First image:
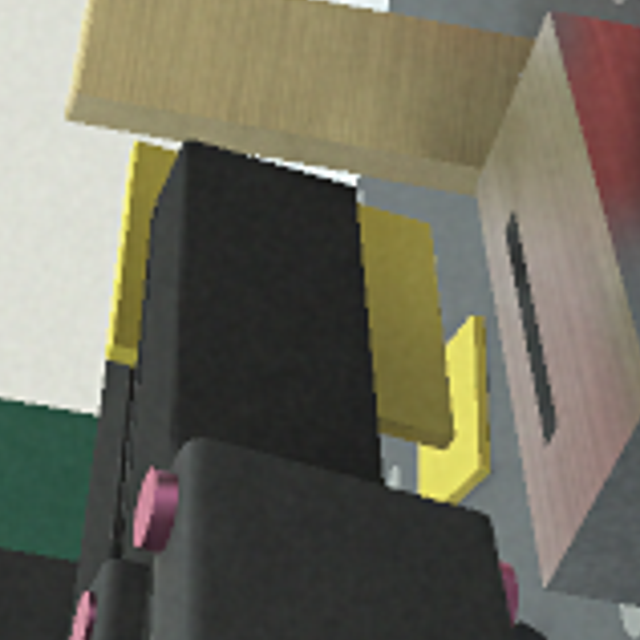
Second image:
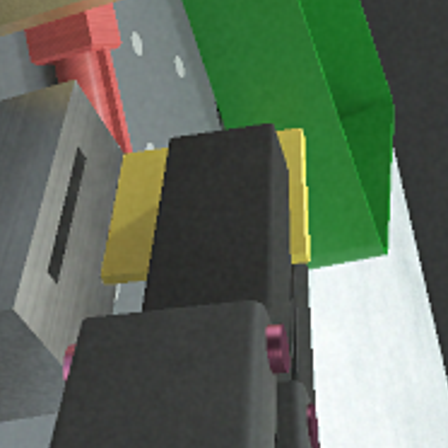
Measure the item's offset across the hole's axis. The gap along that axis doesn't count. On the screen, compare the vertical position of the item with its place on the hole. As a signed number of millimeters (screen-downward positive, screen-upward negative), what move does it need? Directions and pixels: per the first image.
-2 mm

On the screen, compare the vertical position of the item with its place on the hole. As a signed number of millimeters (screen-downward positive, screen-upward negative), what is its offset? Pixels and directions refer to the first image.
+2 mm

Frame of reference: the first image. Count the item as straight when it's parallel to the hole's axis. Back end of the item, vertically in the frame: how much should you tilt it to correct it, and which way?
5°, down

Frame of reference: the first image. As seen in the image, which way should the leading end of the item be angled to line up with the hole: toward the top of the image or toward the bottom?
top

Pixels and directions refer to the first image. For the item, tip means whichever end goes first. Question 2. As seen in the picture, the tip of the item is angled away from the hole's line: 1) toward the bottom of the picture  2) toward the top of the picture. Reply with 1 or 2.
1

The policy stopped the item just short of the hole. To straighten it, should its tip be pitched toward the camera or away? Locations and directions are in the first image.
Its tip should be pitched toward the camera.

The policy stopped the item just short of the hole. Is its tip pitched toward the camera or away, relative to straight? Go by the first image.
Its tip is pitched away from the camera.

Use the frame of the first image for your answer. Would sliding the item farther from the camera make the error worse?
No
